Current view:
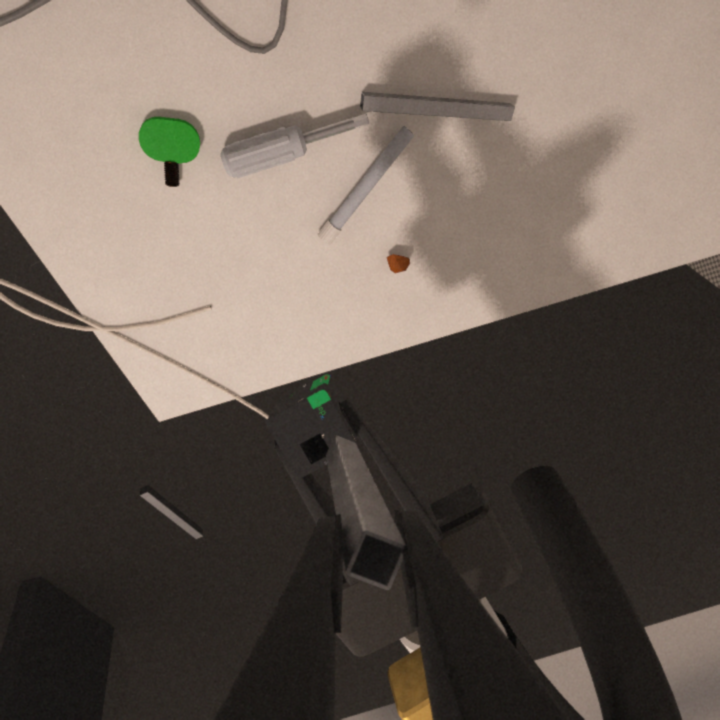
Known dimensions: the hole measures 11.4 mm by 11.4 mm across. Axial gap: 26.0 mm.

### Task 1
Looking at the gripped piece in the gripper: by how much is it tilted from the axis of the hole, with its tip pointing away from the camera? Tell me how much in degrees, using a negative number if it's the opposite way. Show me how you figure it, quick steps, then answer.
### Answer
If it were straight, the gripped piece would be seen about 18° from end-on
It's seen about 12° from end-on
Its tail end leans 18 - 12 = 6° towards the camera, so its tip points away from the camera
Final answer: 6

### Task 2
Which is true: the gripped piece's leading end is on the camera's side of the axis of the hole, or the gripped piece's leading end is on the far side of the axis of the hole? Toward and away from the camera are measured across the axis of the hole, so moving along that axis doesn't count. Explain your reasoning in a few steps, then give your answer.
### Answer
Tip at [341, 449], hole at [315, 448]
Gap along the axis ≈ 26.0 mm
Pushed straight in, it lands at [342, 432]
Its miss has a component of 19.8 px towards the camera
Scale that way ≈ 2.05 px/mm
Offset = 19.8 / 2.05 = 9.7 mm
Final answer: camera's side

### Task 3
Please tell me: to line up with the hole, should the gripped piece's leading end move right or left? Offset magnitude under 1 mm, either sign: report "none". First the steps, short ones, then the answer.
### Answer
Tip at [341, 449], hole at [315, 448]
Gap along the axis ≈ 26.0 mm
Pushed straight in, it lands at [342, 432]
Its miss has a component of 23.9 px right
Scale that way ≈ 2.12 px/mm
Offset = 23.9 / 2.12 = 11.3 mm
Final answer: left

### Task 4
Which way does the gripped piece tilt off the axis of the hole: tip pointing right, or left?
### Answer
left

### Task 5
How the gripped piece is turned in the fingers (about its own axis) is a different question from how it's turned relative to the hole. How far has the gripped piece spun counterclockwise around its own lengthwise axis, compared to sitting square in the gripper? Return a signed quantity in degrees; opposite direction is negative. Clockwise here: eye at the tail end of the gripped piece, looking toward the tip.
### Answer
-27

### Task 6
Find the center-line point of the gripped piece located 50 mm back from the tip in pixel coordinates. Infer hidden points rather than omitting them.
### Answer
[351, 481]

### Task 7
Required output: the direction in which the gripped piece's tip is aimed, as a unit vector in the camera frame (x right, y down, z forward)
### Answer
[-0.09, -0.04, 1.00]
